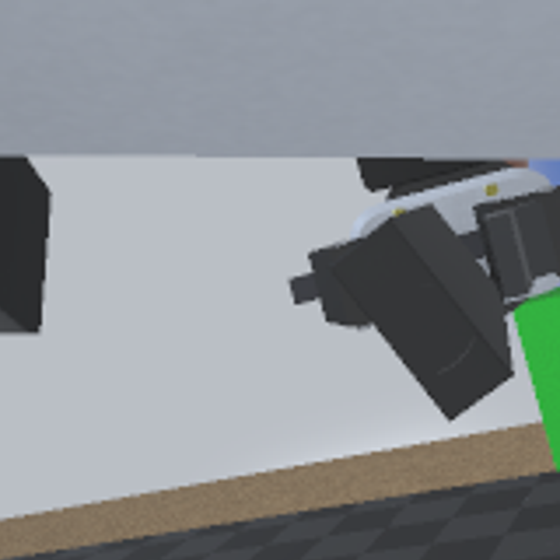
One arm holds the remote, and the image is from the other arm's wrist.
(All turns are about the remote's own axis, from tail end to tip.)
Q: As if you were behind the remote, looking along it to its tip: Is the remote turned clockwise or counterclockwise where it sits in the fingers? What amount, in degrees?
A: 23.6° clockwise
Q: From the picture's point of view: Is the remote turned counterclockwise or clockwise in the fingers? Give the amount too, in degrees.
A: 23.6° counterclockwise
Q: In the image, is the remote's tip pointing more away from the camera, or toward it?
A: toward
